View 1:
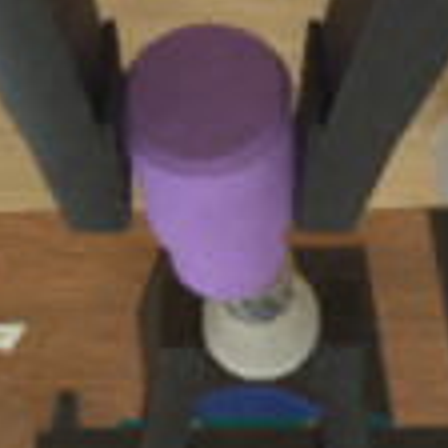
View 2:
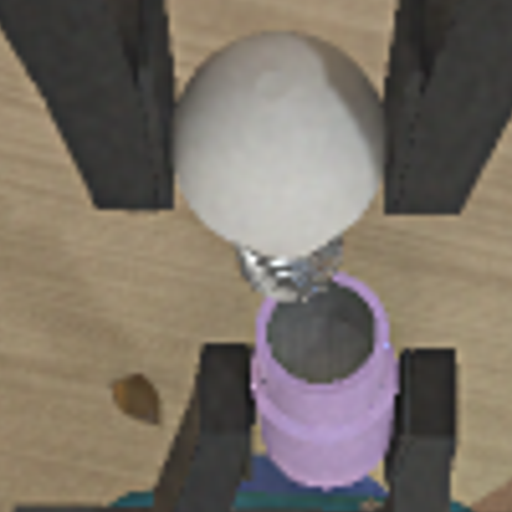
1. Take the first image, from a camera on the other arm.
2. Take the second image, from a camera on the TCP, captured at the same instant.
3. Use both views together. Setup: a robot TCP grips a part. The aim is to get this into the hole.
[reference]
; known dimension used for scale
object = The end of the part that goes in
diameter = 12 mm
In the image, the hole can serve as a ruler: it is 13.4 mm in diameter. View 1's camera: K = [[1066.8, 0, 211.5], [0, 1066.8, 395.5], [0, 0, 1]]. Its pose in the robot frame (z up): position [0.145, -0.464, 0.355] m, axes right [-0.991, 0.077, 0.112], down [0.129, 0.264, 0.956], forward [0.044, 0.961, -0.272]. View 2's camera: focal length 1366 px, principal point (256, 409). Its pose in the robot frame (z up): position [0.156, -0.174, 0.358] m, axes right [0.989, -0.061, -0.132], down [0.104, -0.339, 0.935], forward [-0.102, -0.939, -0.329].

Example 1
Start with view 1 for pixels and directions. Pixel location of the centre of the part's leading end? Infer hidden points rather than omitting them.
(254, 261)

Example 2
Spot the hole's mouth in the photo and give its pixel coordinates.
(227, 246)

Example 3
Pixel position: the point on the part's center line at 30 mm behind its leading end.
(261, 330)

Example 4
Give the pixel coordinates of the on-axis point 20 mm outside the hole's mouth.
(235, 300)

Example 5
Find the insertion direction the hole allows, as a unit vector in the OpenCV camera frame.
[-0.08, -0.29, -0.95]

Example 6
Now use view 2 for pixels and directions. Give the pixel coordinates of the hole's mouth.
(321, 331)

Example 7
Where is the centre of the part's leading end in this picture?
(289, 254)

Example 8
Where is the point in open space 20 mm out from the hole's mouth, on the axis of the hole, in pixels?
(317, 263)

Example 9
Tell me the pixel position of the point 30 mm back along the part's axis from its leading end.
(276, 116)

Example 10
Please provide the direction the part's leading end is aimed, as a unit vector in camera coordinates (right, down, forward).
[0.06, 0.31, 0.95]

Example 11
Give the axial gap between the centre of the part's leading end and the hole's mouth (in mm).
14.0 mm

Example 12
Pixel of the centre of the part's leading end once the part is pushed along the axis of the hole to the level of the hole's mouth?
(294, 302)

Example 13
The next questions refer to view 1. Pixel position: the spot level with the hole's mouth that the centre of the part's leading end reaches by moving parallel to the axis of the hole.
(250, 220)

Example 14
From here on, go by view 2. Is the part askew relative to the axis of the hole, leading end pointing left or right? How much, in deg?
0.0°

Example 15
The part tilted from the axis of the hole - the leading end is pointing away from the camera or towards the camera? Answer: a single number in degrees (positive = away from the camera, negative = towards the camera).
0.0

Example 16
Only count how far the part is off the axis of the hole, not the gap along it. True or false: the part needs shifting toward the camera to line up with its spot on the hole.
True
